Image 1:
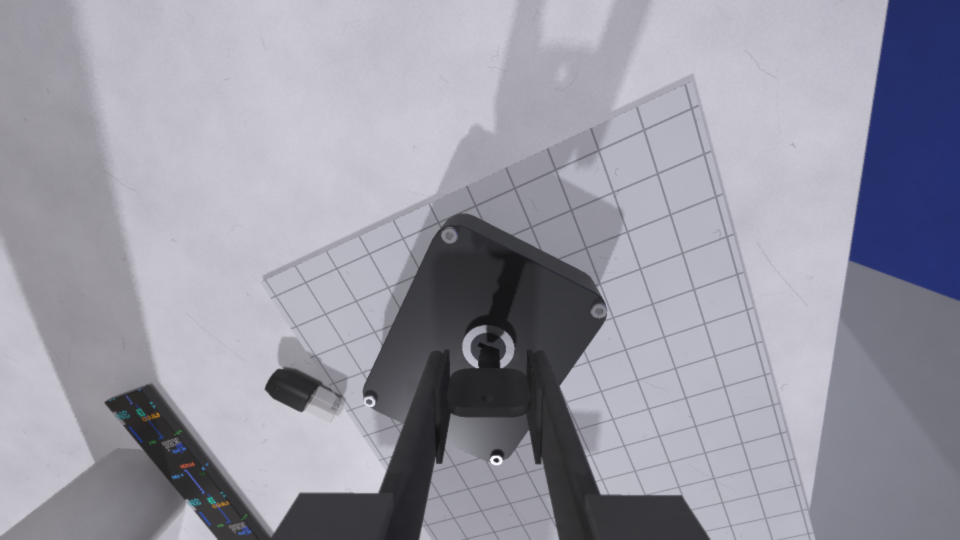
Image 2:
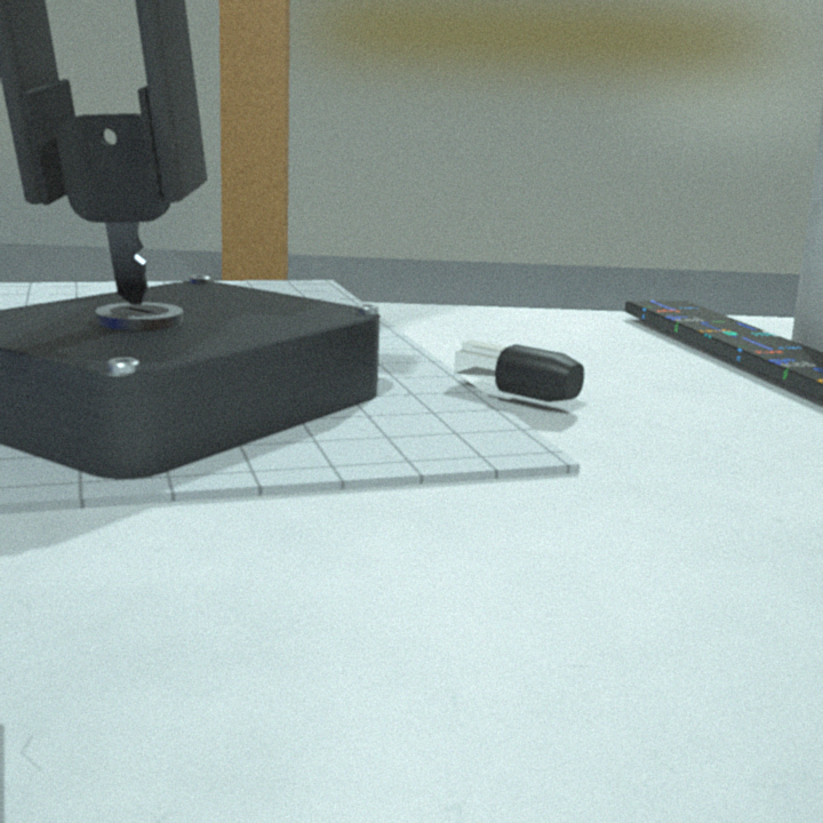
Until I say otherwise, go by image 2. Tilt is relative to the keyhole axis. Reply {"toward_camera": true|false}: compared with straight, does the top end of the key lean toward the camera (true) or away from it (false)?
{"toward_camera": true}

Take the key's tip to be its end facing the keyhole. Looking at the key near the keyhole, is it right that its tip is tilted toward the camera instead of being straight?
No

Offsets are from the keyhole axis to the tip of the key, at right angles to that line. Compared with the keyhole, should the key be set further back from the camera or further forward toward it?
Further back

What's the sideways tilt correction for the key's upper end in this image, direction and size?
Right, 7°
